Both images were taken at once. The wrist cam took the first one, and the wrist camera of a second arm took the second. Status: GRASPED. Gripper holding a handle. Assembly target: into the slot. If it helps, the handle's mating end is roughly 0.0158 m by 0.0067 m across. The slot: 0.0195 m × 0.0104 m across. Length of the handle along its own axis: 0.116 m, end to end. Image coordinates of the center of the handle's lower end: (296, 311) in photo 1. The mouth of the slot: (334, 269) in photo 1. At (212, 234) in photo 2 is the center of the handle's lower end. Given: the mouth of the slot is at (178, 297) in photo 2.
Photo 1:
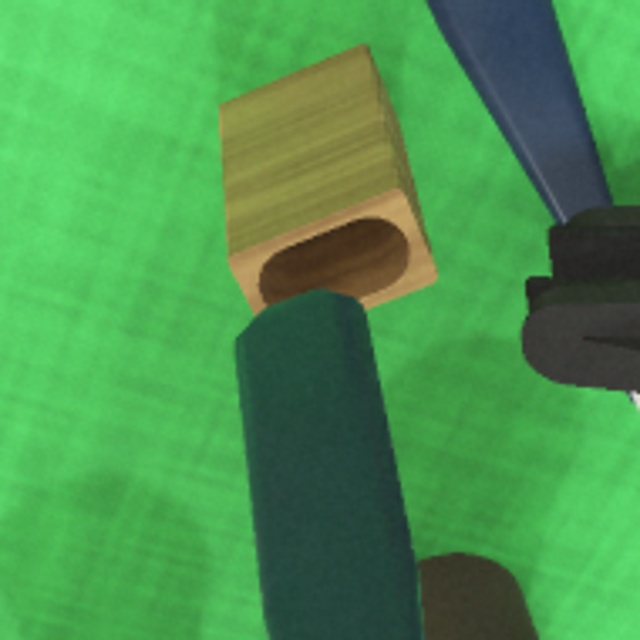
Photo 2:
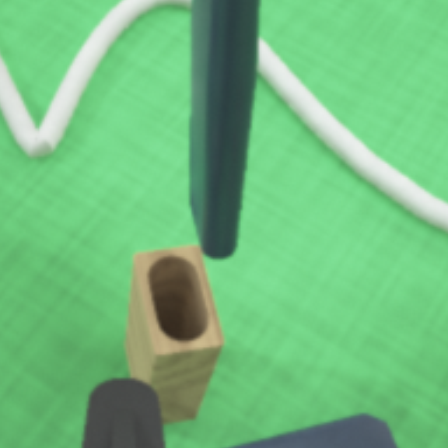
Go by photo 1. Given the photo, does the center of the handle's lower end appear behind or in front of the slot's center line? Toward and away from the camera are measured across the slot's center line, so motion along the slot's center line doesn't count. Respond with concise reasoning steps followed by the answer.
Photo 1: leading end at (296, 311), slot at (334, 269)
Photo 2: leading end at (212, 234), slot at (178, 297)
Let g be the gap along the axis, d the offset away from photo 1's camera, and s the offset to the right in photo 1
s ≈ -5.1 mm
In photo 1 it looks 3.9 mm out along the axis: 0.5 g + 0.87 d + 0.02 s = 3.9
In photo 2 it looks 3.7 mm across the axis (right is positive): -0.99 d + 0.13 s = 3.7
Solving: g = 15.7 mm, d = -4.4 mm
So: In front
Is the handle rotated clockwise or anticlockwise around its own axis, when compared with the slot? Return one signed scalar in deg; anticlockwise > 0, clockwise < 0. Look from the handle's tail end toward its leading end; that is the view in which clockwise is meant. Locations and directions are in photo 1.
-1
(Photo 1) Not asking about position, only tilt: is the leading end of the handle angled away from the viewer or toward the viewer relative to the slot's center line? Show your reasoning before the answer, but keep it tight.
If it were straight, the handle would be seen about 31° from end-on
It's seen about 37° from end-on
Its tail end leans 37 - 31 = 6° away from the viewer, so its leading end points toward the viewer
So: Toward
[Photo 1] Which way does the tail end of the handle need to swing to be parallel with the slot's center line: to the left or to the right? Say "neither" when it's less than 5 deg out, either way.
neither
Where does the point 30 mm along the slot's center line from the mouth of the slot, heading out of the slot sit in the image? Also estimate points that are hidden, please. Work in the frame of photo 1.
(356, 406)
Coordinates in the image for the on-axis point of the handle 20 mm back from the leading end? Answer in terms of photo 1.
(314, 426)
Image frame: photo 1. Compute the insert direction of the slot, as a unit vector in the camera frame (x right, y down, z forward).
[-0.10, -0.67, 0.74]
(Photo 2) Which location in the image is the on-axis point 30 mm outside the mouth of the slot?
(197, 210)
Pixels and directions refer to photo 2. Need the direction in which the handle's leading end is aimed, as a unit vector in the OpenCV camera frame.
[0.07, 0.39, 0.92]
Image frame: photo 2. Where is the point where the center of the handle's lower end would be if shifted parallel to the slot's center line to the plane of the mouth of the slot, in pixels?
(201, 277)
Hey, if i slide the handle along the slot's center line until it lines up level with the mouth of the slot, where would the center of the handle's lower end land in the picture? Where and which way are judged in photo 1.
(288, 243)
